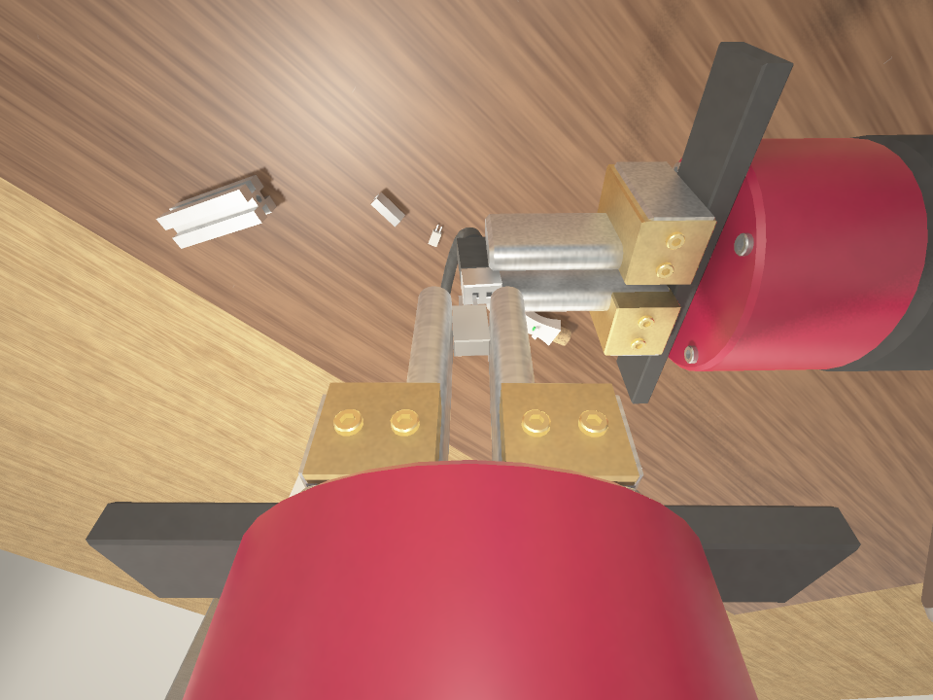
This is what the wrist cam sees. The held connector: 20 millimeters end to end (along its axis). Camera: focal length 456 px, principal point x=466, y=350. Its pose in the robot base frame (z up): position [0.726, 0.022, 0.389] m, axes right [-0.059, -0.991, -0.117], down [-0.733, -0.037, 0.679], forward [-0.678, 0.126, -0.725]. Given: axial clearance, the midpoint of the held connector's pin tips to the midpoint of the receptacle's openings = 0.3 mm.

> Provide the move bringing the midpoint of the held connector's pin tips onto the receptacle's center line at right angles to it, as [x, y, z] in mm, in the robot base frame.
[-0.2, -3.8, -0.8]
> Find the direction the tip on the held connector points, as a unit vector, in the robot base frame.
[-0.04, 0.17, -0.99]
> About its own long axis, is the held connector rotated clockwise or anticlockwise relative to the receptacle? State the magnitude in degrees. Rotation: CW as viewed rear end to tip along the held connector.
0 deg
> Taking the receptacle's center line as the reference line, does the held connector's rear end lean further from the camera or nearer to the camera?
Nearer
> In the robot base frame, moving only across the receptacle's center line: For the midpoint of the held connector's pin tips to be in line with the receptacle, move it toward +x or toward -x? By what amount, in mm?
0 mm
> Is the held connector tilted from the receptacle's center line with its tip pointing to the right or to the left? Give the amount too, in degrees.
Right, 2 deg
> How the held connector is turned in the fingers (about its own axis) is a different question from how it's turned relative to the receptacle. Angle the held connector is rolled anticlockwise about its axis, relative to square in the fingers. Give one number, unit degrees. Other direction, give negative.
0
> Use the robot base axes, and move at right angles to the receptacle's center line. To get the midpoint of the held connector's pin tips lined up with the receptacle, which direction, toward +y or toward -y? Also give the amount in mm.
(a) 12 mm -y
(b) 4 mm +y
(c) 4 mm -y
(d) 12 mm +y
c
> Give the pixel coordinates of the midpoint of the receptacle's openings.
x=482, y=295
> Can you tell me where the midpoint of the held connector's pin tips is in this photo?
x=467, y=296
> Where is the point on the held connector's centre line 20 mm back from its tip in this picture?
x=471, y=347
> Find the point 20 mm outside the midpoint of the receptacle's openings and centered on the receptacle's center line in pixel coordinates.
x=492, y=349
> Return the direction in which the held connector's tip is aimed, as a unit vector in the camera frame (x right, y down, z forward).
[-0.05, -0.64, 0.76]
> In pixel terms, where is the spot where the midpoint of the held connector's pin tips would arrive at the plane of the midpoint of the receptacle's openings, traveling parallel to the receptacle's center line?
x=467, y=296
